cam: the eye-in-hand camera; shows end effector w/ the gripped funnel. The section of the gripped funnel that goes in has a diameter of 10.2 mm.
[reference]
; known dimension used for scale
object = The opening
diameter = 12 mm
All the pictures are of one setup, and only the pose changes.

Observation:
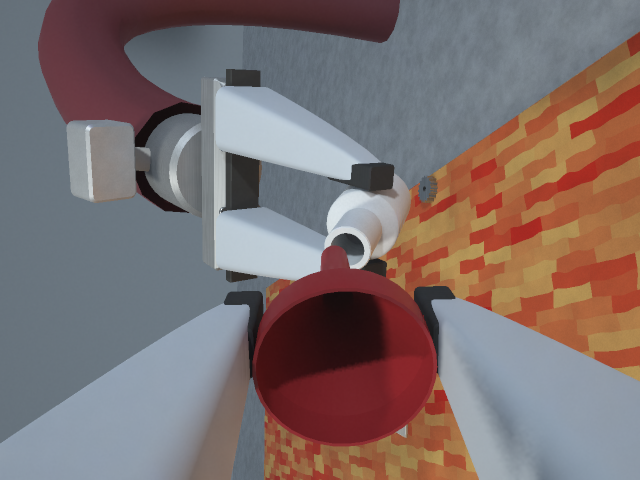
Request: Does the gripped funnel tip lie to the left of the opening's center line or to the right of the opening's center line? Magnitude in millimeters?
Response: left, 0.2 mm
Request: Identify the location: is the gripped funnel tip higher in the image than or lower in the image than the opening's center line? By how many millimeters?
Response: higher, 4.0 mm
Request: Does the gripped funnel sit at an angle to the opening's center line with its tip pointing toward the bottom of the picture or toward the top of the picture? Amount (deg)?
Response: 0 deg

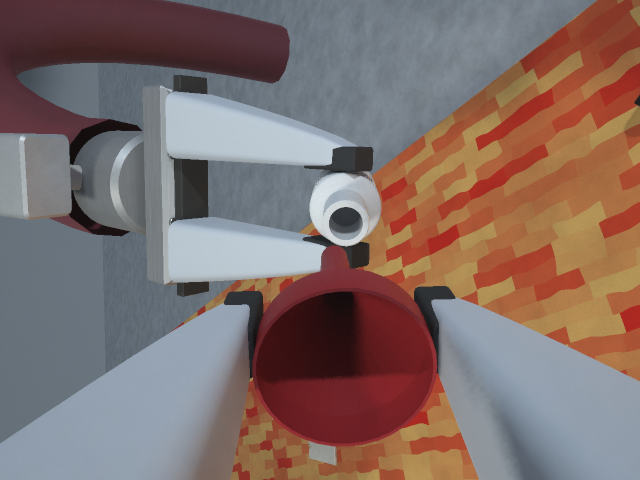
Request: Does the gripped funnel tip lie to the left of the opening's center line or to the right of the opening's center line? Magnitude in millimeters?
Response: left, 3.8 mm
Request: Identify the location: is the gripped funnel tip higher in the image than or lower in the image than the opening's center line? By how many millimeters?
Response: lower, 5.4 mm
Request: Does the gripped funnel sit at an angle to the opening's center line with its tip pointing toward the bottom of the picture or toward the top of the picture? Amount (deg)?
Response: up, 6 deg

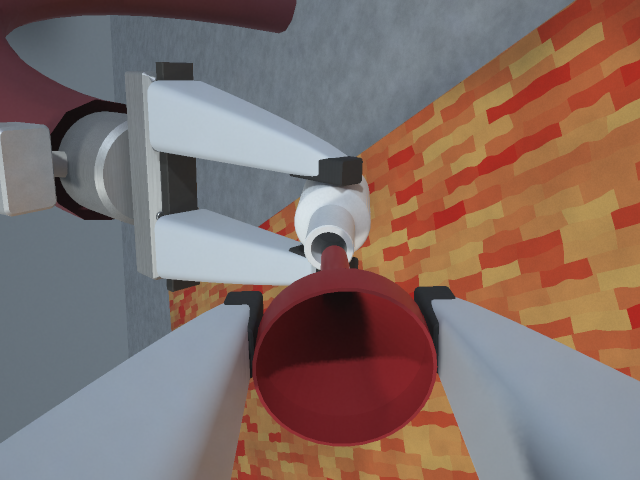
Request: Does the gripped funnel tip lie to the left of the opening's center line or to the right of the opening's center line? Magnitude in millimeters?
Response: right, 2.0 mm
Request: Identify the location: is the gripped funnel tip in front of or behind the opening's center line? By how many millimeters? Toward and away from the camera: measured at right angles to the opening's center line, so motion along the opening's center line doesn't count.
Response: in front, 0.9 mm
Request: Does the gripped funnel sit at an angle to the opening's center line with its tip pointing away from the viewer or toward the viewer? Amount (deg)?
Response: away, 1 deg
